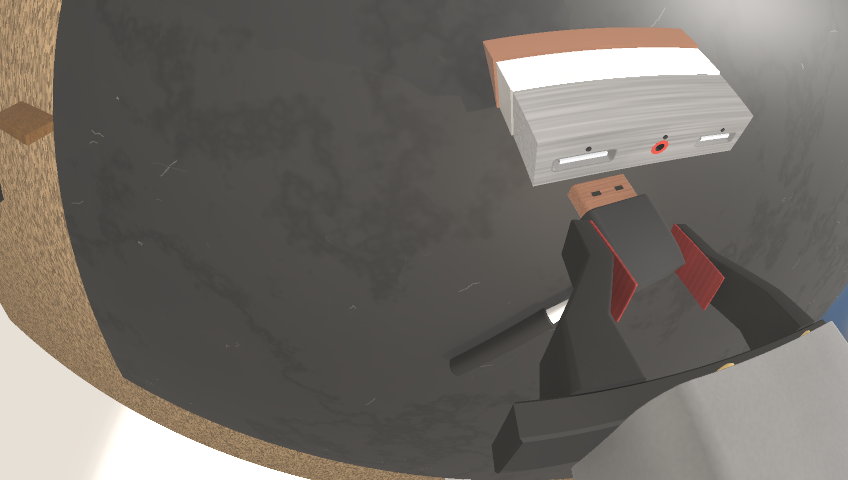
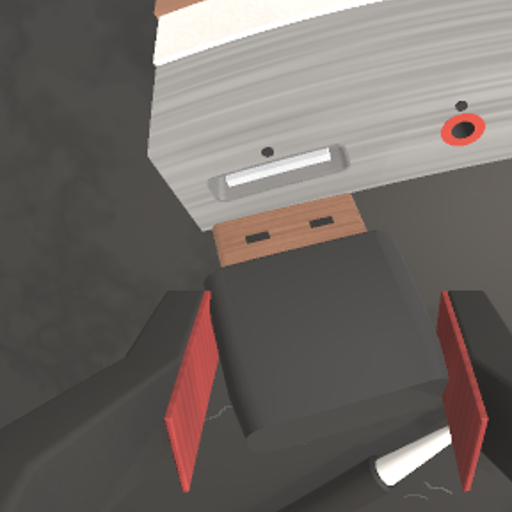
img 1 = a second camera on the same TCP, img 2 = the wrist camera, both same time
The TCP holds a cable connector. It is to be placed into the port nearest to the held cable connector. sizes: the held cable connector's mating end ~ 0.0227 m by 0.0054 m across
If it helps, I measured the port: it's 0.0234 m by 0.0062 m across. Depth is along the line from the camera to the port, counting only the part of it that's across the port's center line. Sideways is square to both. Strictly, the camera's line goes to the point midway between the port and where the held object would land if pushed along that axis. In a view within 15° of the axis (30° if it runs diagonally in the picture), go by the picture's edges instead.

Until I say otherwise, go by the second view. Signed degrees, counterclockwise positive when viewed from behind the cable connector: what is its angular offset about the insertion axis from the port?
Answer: -13

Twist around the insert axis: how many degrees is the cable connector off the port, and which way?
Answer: 13°, clockwise

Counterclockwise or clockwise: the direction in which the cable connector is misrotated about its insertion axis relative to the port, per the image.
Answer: clockwise

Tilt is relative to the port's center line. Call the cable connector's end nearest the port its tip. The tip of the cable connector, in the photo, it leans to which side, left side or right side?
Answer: left

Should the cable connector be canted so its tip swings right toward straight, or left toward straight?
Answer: Right

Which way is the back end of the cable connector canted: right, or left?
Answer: It's canted right.

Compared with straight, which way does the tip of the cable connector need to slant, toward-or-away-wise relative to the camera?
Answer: Toward the camera
